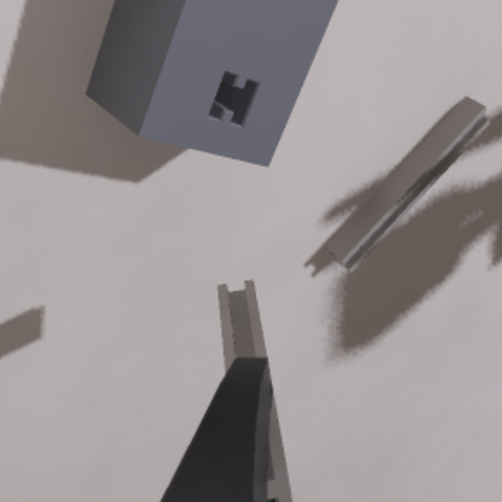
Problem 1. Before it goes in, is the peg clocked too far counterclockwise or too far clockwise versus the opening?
counterclockwise

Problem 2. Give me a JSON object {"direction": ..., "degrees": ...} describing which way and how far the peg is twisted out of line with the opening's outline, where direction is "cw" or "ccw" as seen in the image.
{"direction": "ccw", "degrees": 32.0}

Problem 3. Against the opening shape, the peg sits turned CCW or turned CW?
CCW

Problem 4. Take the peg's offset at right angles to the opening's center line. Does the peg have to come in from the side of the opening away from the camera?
Yes

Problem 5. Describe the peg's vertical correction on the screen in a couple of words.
Move it up

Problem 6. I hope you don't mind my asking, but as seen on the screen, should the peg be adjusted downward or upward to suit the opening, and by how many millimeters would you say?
Upward, 35.3 mm

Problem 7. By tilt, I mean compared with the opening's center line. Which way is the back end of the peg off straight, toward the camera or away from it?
Toward the camera, by 30.8°.

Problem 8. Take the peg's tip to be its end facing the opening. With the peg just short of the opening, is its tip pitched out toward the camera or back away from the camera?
Back away from the camera

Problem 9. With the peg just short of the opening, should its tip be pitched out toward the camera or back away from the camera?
Out toward the camera
